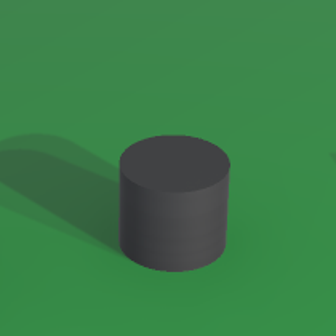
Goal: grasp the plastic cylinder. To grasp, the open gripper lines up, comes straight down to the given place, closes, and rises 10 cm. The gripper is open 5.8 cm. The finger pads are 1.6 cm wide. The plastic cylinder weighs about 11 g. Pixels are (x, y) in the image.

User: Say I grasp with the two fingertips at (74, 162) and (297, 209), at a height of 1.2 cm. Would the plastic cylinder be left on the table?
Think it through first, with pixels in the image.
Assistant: Way in: clear.
The fingers overlap it by 1.0 cm from their tips.
Width at the pads: 2.6 cm
Once gripped, the pads press on it head-on.
Weight: about 11 g
Center of mass: (173, 202), 0.7 cm horizontally from the middle of where it's gripped
The pads can hold that.
Answer: No
